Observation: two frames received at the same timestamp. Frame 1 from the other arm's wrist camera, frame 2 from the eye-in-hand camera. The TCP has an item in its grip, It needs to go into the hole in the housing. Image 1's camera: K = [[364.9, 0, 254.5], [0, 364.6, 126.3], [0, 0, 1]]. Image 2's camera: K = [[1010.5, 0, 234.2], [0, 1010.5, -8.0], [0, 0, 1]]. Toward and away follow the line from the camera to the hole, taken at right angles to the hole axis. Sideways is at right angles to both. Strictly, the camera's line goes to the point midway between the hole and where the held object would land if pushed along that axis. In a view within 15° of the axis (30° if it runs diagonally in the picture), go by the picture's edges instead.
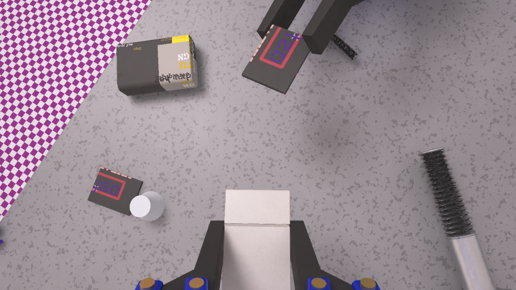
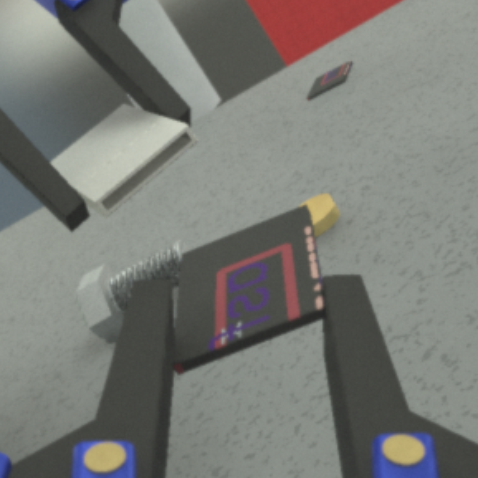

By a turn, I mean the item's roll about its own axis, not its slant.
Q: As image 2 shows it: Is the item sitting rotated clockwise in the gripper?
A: No

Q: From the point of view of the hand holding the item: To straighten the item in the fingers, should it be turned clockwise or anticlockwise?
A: Clockwise

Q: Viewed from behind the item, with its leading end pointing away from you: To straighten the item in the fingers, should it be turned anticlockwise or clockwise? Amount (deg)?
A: 22° clockwise
